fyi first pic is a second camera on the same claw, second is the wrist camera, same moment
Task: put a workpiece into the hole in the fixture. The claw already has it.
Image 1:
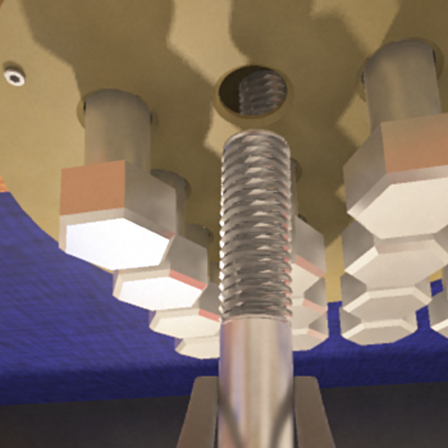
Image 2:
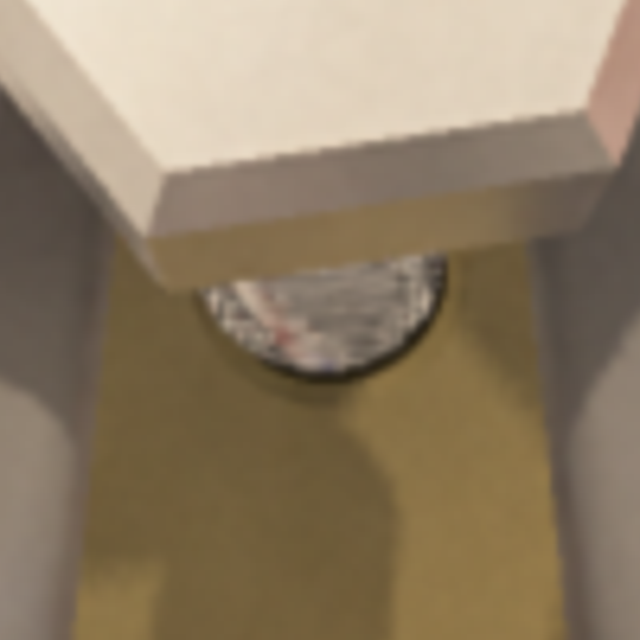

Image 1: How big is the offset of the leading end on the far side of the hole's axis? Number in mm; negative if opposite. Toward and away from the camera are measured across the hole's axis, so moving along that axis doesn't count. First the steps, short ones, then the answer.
Leading end at x=256, y=150, hole at x=253, y=98
Gap along the axis ≈ 18.7 mm
Pushed straight in, it lands at x=253, y=94
Its miss has a component of 3.3 px nearer to the camera
Scale that way ≈ 2.61 px/mm
Offset = 3.3 / 2.61 = 1.3 mm
Answer: -1.3

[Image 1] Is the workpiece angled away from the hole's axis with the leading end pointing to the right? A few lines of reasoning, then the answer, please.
Leading end at x=256, y=150
50 mm back along its center line: x=256, y=316
If it were straight, that would be at x=264, y=314
The difference has a component of 8.7 px to the left
At about 3.74 px/mm, that's 8.7 / 3.74 = 2.3 mm
Its tail end leans asin(2.3 / 50) = 3° that way, so its leading end points to the right
Answer: Yes

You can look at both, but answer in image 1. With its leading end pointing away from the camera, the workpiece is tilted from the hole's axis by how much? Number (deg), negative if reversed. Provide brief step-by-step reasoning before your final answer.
If it were straight, the workpiece would be seen about 53° from end-on
It's seen about 54° from end-on
Its tail end leans 54 - 53 = 1° further from the camera, so its leading end points nearer to the camera
Answer: -1

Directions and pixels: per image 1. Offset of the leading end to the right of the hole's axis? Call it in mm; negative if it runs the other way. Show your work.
Leading end at x=256, y=150, hole at x=253, y=98
Gap along the axis ≈ 18.7 mm
Pushed straight in, it lands at x=253, y=94
Its miss has a component of 0.2 px to the right
Scale that way ≈ 3.37 px/mm
Offset = 0.2 / 3.37 = 0.1 mm
Answer: 0.1
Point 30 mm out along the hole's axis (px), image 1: x=257, y=188
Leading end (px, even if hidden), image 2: x=319, y=248
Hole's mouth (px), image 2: x=329, y=263
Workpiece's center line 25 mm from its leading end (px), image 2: x=319, y=189
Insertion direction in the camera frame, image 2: [0.05, 0.23, 0.97]
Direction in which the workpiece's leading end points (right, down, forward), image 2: [0.00, 0.26, 0.97]
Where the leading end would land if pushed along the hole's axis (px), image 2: x=329, y=277

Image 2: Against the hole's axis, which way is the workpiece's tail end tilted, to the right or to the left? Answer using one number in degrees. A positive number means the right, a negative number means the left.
3
